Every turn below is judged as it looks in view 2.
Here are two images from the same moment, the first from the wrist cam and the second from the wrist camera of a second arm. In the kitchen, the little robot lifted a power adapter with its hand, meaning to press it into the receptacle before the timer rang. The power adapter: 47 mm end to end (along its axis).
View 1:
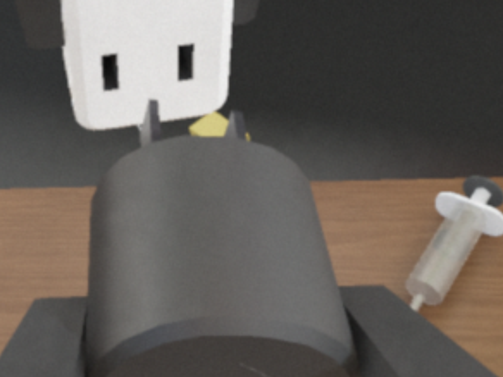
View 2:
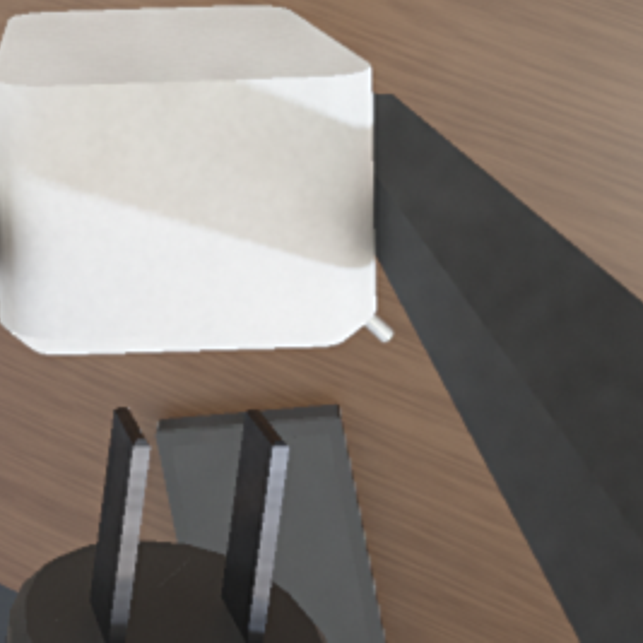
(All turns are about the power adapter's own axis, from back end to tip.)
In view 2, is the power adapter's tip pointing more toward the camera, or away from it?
toward
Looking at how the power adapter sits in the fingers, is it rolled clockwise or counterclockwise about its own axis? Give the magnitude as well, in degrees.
13° counterclockwise
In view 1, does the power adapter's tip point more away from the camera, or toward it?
away
